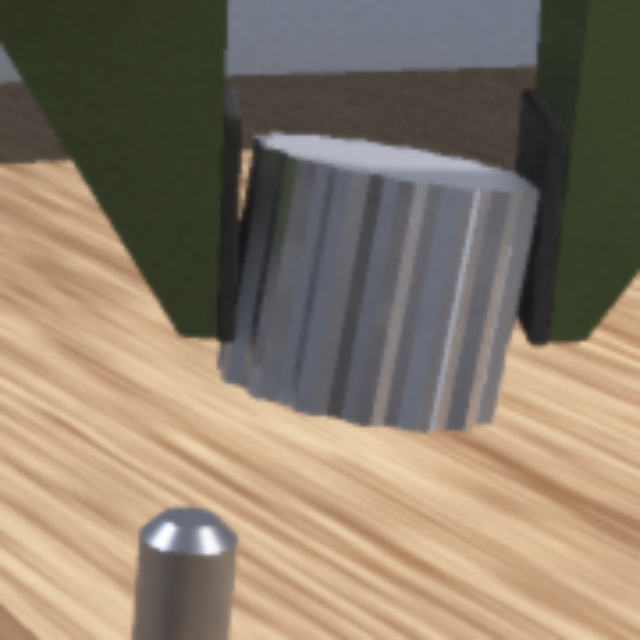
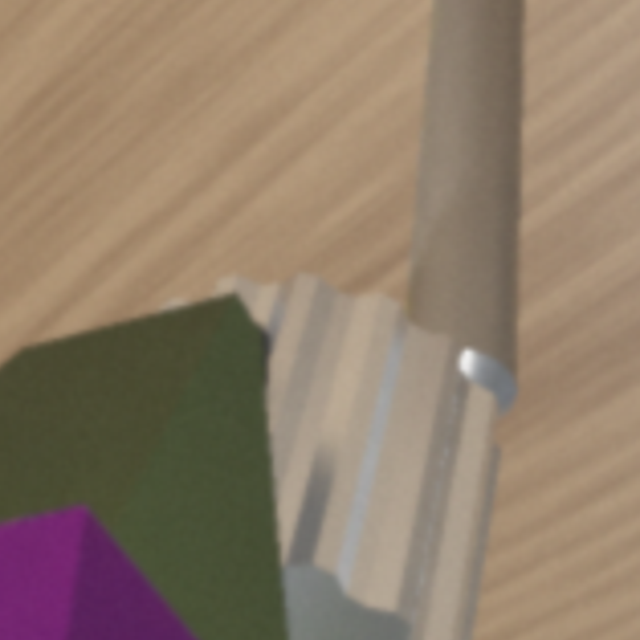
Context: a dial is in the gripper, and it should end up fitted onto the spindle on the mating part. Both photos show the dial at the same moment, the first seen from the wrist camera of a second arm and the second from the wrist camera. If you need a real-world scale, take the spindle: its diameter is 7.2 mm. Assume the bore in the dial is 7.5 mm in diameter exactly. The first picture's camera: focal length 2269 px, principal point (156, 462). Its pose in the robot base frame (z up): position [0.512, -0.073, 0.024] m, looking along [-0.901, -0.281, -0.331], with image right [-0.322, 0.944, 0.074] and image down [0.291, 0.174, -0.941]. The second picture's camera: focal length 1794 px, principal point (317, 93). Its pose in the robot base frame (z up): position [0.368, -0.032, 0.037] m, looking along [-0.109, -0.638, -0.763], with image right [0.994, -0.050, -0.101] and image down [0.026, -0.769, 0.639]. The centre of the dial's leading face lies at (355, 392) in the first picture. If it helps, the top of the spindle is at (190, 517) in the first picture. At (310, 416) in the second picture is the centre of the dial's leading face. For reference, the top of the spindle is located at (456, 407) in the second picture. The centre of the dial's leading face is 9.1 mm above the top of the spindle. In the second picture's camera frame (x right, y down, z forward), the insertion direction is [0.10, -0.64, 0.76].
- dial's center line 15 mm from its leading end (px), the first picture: (393, 189)
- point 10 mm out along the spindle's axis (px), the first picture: (201, 385)
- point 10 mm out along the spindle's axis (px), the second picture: (449, 545)
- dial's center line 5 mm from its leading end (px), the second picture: (291, 487)
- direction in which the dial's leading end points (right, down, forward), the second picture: [0.20, -0.59, 0.78]
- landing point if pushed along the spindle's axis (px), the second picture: (327, 293)
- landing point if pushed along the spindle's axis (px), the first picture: (342, 509)
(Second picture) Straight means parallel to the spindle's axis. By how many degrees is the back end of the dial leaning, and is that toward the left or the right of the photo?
6°, toward the left.
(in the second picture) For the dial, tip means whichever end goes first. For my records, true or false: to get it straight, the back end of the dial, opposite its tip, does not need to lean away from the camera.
False
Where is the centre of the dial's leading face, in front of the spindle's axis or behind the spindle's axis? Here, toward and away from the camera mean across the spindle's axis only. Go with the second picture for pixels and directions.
in front
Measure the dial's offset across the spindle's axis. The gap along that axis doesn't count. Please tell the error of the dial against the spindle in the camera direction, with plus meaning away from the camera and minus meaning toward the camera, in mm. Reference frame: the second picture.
-9 mm
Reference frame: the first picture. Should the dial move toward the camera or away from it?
toward
